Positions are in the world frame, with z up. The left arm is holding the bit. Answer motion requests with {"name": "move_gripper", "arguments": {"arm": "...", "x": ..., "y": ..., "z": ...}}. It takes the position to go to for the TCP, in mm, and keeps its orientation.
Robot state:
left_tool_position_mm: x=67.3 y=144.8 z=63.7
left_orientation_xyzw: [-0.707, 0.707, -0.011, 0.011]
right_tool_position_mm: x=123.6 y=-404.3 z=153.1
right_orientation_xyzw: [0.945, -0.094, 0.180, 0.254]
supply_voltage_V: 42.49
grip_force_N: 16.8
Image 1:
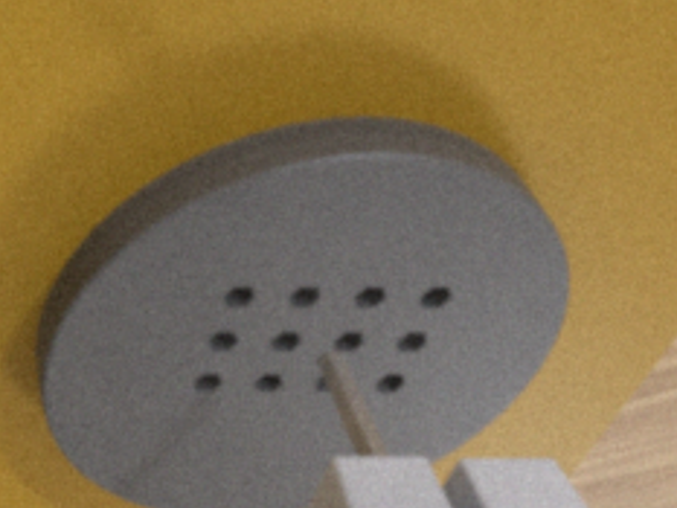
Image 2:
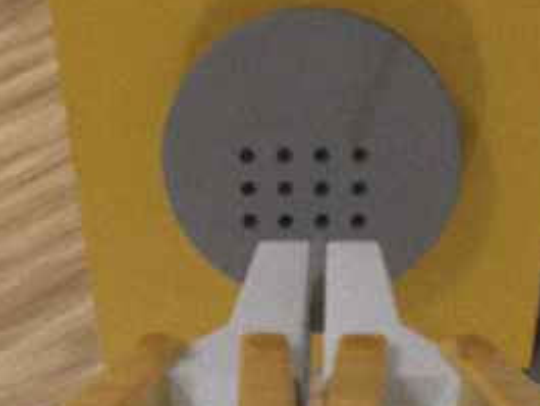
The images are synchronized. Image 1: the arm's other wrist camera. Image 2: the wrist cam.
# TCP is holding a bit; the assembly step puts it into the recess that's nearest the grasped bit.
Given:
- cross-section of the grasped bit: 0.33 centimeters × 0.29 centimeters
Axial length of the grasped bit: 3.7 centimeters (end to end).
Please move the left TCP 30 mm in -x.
{"name": "move_gripper", "arguments": {"arm": "left", "x": 37.3, "y": 144.8, "z": 63.7}}
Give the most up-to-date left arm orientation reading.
[-0.707, 0.707, -0.011, 0.011]
